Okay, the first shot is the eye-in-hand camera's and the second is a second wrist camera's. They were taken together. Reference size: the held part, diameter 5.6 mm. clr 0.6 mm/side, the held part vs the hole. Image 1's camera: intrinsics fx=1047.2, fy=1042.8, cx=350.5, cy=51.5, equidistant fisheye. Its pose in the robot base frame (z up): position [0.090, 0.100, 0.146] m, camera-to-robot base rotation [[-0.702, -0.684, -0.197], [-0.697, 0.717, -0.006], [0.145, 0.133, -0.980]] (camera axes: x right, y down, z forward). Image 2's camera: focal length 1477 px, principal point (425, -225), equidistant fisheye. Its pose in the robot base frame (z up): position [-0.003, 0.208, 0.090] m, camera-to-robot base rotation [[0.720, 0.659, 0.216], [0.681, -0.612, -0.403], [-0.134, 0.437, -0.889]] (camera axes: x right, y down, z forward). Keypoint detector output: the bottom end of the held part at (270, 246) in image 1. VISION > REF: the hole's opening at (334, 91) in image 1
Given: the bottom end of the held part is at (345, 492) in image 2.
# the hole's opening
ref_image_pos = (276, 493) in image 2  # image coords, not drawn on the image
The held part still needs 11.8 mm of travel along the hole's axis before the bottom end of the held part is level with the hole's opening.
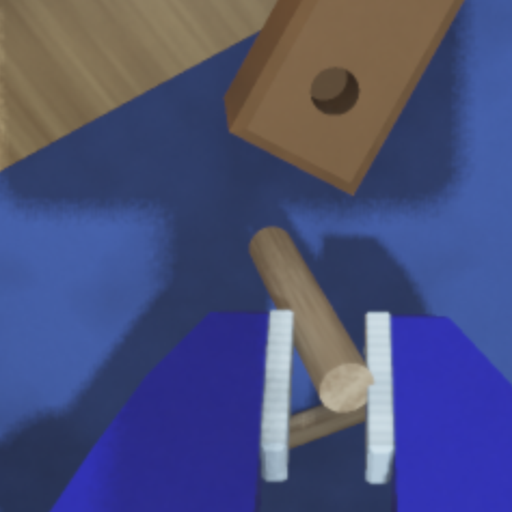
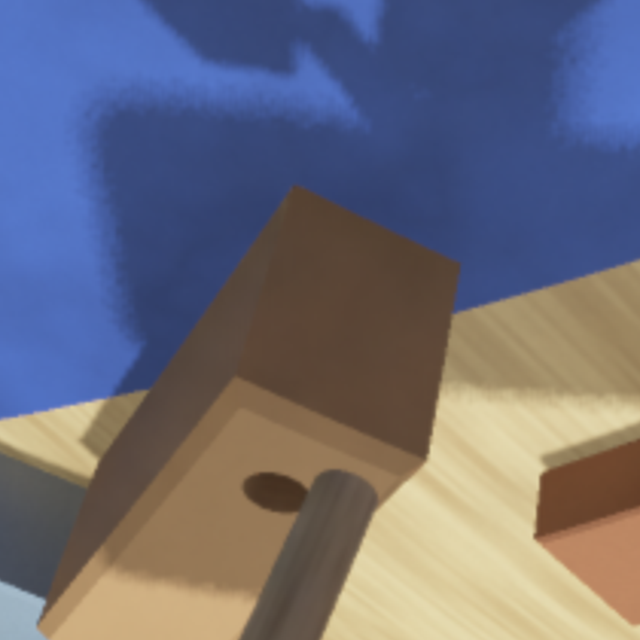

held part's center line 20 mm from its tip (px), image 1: (308, 316)
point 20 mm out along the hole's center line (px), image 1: (357, 120)
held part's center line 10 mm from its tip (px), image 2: (305, 583)
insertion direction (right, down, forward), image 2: [0.13, -0.44, 0.89]
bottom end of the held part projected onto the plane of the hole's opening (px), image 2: (369, 386)
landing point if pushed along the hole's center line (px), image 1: (264, 220)

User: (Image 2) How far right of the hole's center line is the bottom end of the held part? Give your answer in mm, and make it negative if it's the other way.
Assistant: 5.8

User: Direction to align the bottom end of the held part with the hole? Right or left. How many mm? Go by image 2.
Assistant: 5.8 mm left

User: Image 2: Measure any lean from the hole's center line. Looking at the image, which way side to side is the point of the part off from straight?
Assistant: Right

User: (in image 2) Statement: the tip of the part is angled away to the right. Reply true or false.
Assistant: true

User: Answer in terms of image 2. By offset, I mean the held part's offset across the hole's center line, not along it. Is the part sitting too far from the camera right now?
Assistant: No

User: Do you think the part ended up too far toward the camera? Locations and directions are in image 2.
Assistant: Yes

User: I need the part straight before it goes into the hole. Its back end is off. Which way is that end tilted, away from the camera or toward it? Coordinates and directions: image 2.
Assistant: Toward the camera.

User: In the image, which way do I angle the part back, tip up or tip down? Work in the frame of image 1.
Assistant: Tip down

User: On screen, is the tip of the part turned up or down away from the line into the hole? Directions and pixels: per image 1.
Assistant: up
